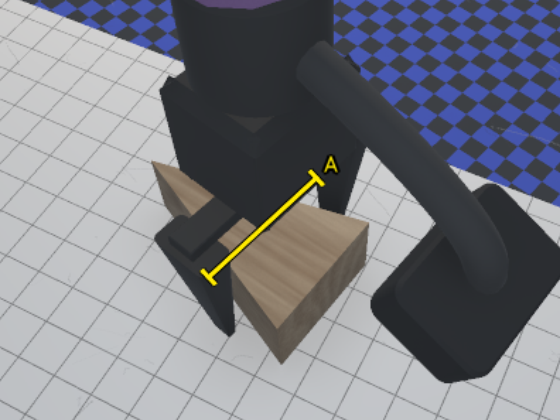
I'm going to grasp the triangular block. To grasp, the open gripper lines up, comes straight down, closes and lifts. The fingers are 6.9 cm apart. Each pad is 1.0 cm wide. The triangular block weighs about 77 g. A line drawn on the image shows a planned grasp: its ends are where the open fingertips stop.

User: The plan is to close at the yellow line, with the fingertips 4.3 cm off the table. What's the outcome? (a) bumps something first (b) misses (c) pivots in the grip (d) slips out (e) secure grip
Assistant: b
